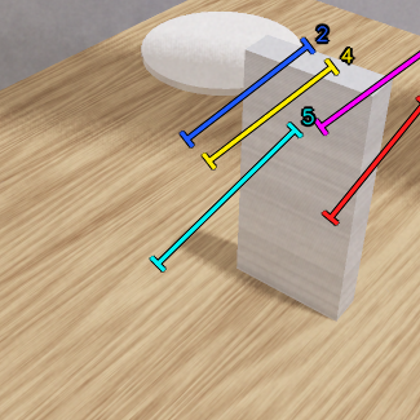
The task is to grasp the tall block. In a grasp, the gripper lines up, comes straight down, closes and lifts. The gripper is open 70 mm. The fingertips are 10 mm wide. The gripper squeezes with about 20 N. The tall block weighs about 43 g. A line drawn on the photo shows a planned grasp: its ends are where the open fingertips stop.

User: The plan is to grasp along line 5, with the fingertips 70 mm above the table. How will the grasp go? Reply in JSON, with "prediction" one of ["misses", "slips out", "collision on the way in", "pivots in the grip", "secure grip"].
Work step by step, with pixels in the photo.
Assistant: Open fingertips: [157, 263] and [294, 130]
Way in: a finger hits the tall block at [314, 68].
Answer: {"prediction": "collision on the way in"}
